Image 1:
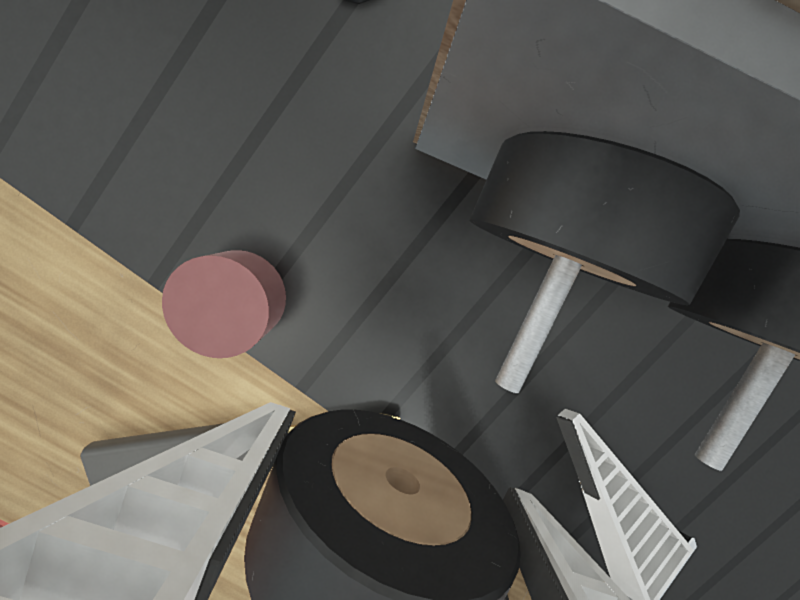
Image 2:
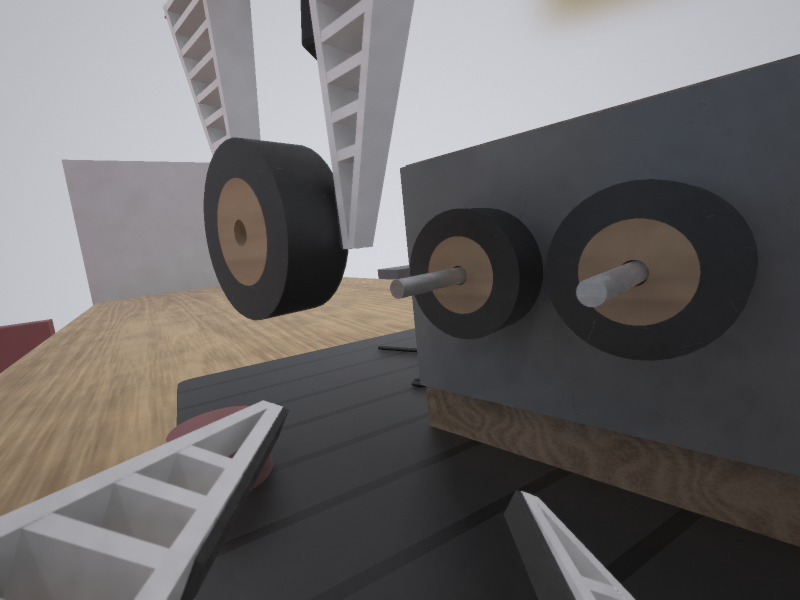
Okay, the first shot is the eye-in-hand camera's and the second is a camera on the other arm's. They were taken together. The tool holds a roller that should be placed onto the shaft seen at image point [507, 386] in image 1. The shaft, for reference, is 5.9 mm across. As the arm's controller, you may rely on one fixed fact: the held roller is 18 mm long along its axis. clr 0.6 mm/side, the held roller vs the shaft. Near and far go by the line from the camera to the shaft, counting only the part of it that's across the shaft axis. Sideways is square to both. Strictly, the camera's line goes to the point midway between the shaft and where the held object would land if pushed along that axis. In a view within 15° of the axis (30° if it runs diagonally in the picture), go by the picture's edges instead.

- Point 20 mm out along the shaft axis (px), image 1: [472, 456]
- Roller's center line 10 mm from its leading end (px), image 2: [269, 231]
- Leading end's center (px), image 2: [300, 229]
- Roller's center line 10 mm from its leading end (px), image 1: [383, 522]
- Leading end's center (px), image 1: [402, 480]
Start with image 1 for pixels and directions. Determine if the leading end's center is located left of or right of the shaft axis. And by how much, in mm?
Left, 11 mm
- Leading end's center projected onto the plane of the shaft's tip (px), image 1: [441, 396]
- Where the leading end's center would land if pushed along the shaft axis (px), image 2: [348, 227]
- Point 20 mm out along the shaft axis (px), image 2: [345, 300]
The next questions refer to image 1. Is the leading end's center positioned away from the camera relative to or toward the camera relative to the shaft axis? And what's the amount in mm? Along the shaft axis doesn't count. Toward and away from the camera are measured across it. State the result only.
Toward, 26 mm
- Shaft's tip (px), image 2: [396, 289]
